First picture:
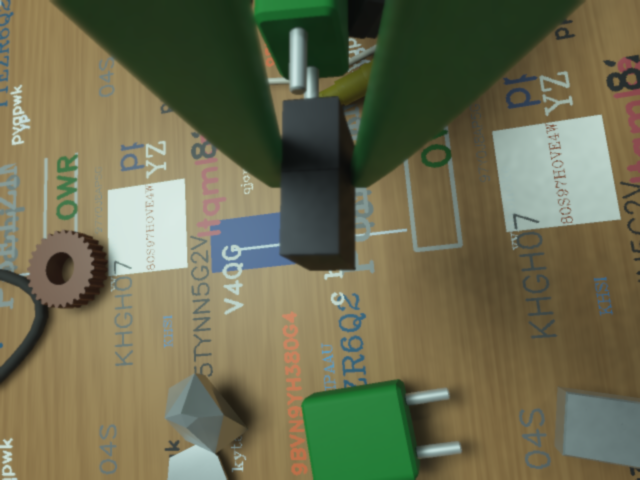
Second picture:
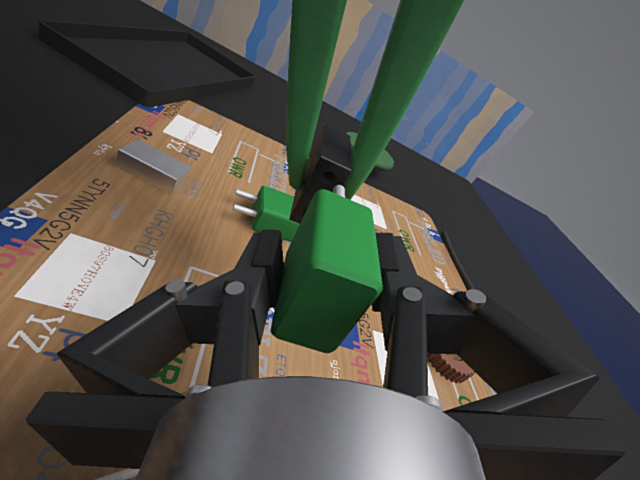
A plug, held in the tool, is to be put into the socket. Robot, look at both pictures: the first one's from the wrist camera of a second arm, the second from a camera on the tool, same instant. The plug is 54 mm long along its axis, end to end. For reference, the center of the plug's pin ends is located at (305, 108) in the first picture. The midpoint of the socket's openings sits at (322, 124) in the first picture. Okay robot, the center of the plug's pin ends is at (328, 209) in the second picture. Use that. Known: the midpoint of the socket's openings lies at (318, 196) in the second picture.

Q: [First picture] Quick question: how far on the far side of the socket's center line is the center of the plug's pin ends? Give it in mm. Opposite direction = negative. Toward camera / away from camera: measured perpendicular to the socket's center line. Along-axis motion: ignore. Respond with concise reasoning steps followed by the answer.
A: The first picture: tip at (305, 108), socket at (322, 124)
The second picture: tip at (328, 209), socket at (318, 196)
Let g be the gap along the axis, d the offset away from the first picture's camera, and s the offset to the right in the first picture
s ≈ -4.7 mm
In the first picture it looks 4.2 mm out along the axis: 0.92 g - 0.39 d - 0.01 s = 4.2
In the second picture it looks 4.4 mm out along the axis: 0.5 g + 0.86 d - 0.11 s = 4.4
Solving: g = 5.2 mm, d = 1.5 mm
So: 1.5
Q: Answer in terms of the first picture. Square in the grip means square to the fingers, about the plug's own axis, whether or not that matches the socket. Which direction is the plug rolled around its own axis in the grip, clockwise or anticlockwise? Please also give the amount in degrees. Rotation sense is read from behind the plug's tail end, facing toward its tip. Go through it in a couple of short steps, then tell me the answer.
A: Across its tip, its midline runs from (297, 108) to (312, 107)
Square in the fingers, that would run from (297, 107) to (312, 109)
So it's rolled about 24° clockwise
So: 24° clockwise
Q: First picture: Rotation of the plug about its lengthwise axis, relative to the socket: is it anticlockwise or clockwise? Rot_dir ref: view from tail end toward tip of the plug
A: anticlockwise
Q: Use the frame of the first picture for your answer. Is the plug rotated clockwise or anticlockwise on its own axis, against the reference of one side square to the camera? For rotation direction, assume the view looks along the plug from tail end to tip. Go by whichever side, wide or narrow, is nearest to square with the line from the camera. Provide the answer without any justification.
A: clockwise
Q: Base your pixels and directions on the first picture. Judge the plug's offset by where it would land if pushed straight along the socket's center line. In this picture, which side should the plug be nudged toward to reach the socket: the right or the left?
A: It should be nudged toward the right.
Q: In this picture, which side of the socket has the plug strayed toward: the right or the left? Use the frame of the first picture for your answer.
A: It has strayed toward the left.
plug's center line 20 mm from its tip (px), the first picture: (305, 39)
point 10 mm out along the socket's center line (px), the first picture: (323, 88)
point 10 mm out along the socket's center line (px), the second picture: (317, 209)
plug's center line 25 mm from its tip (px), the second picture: (326, 248)
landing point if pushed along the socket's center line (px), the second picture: (329, 202)
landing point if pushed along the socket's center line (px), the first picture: (304, 126)
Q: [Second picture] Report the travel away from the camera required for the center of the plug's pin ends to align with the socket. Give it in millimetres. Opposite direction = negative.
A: -2.2
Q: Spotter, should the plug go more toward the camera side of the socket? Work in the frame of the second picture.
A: Yes
